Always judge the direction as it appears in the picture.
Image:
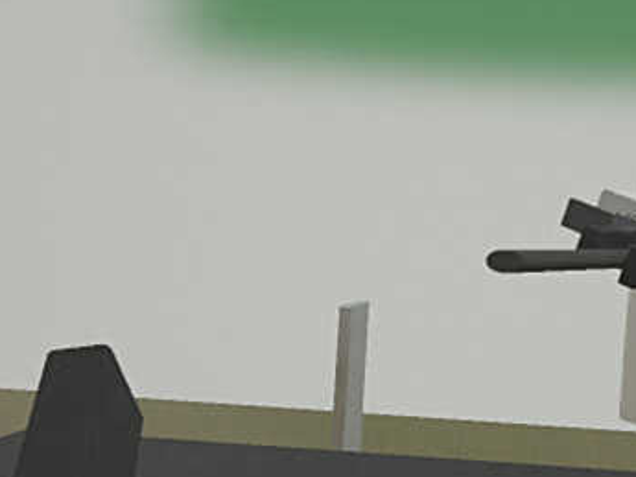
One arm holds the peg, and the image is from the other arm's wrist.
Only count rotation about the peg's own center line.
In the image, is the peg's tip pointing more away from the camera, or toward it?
Toward
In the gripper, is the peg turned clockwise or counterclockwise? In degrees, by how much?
Counterclockwise, 19°
